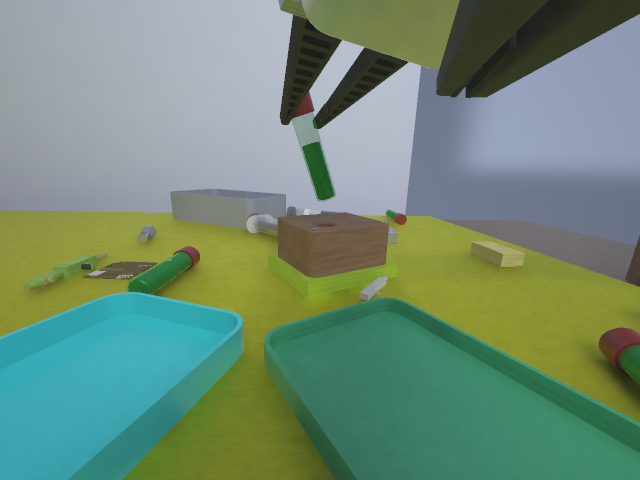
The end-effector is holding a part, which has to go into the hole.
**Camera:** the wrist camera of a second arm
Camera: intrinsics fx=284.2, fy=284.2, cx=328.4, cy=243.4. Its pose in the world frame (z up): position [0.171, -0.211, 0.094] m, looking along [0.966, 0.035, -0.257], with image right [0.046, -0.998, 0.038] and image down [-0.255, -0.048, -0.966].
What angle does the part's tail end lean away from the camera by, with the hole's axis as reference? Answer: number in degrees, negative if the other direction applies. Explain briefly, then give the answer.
If it were straight, the part would be seen about 84° from end-on
It's seen about 73° from end-on
Its tail end leans 84 - 73 = 11° toward the camera, so its bottom points away from the camera
Final answer: -11
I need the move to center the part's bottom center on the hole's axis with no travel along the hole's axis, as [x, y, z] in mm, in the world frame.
[1.9, 1.1, 0.0]
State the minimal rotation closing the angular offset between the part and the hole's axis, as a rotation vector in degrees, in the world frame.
[18, 12, 0]
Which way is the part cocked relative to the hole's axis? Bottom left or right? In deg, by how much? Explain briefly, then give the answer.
Bottom at (326, 197)
50 mm back along its center line: (307, 134)
If it were straight, that would be at (329, 131)
The difference has a component of 20.9 px left
At about 1.34 px/mm, that's 20.9 / 1.34 = 15.6 mm
Its tail end leans asin(15.6 / 50) = 18° that way, so its bottom points right
Final answer: 18° right
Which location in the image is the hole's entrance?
(324, 224)
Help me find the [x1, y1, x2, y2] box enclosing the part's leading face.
[318, 194, 335, 201]
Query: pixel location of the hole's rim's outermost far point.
(324, 222)
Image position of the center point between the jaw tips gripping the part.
(300, 122)
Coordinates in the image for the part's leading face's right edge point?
(335, 195)
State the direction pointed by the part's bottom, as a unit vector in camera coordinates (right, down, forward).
[0.28, 0.86, 0.43]
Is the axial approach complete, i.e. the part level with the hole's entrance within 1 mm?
no
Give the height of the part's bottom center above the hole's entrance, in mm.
22.0
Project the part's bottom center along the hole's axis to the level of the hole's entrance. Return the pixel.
(325, 224)
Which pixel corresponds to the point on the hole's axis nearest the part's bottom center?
(325, 197)
